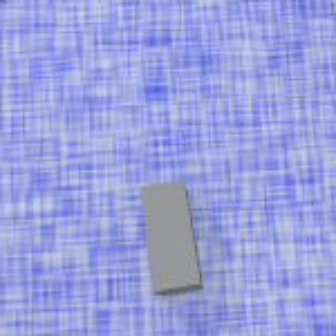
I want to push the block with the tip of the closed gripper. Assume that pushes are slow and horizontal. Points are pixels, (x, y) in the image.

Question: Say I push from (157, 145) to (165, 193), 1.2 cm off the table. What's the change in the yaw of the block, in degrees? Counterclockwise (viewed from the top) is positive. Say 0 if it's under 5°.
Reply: 0
